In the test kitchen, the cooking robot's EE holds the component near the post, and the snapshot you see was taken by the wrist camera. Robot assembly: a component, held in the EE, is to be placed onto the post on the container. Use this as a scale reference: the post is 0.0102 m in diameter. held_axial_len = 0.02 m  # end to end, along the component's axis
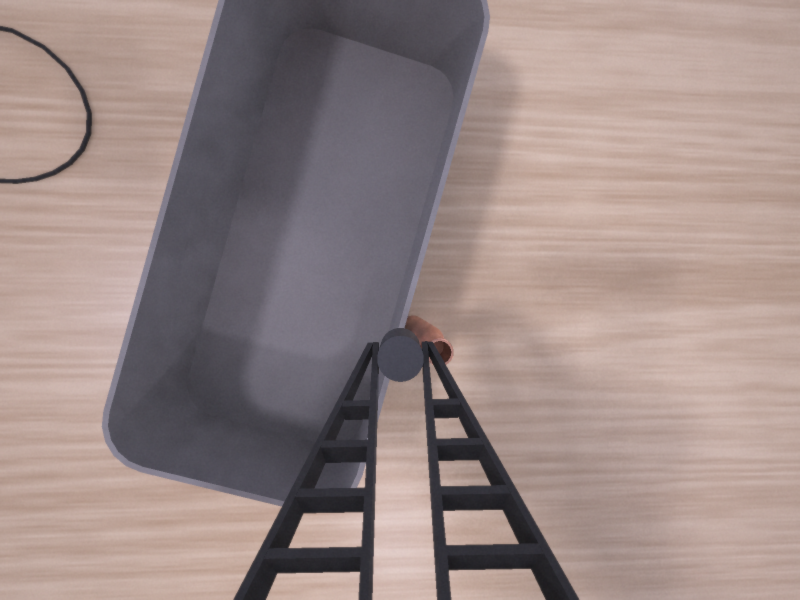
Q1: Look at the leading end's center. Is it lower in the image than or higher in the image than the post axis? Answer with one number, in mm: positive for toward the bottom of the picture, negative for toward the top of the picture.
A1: -2

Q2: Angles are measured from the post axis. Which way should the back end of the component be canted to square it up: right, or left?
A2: It should be canted right.
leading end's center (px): (400,347)
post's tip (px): (439,352)
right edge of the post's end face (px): (453,352)
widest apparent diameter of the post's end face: 28 px
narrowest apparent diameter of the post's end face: 28 px
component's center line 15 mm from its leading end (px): (400,355)
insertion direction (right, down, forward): [-0.06, -0.02, 1.00]
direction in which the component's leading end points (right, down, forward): [0.00, -0.05, 1.00]

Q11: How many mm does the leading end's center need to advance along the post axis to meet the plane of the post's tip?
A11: Can't tell exactly when looking along the axis: probably 0 to 6 mm. A side view would help.
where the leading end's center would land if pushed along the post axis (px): (399,346)
